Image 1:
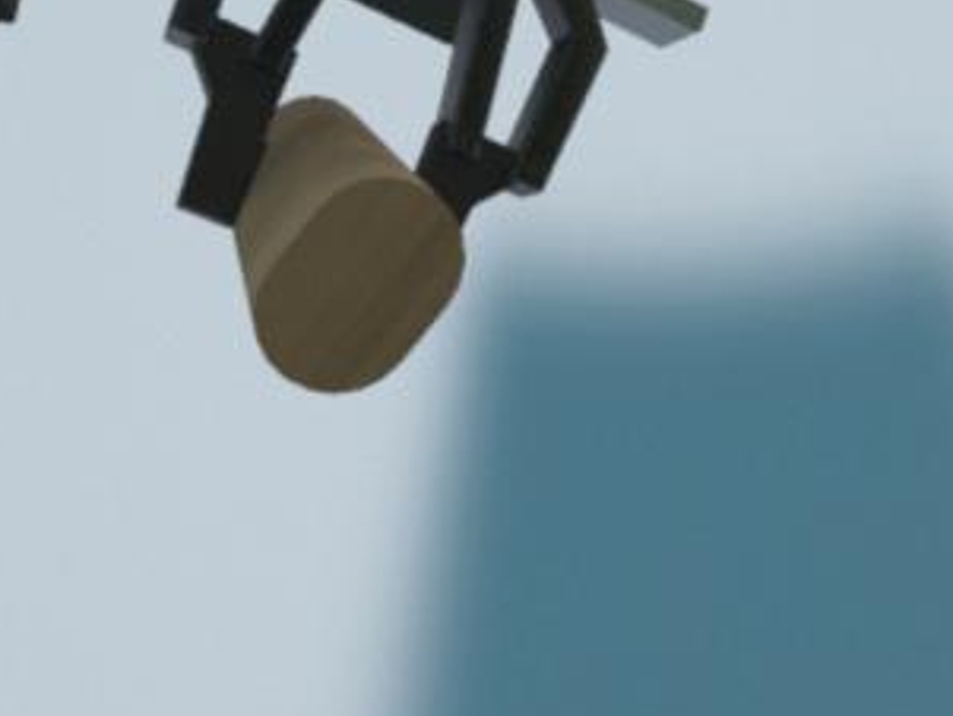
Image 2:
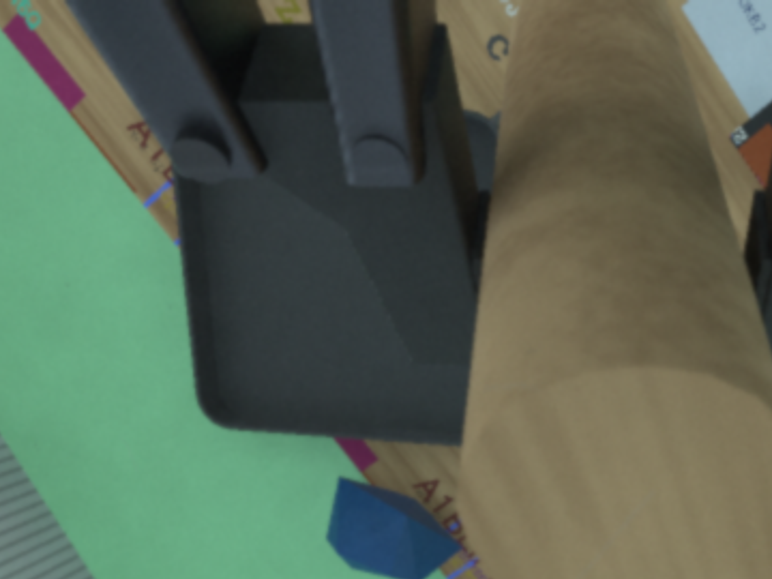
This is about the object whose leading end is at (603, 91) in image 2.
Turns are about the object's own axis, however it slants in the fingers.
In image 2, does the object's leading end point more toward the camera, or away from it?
Away

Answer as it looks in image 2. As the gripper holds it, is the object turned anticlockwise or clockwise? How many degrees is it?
15.1° anticlockwise

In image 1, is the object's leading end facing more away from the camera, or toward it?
Toward

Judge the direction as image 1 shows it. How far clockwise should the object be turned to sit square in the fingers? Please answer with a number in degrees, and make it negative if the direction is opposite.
-15.1
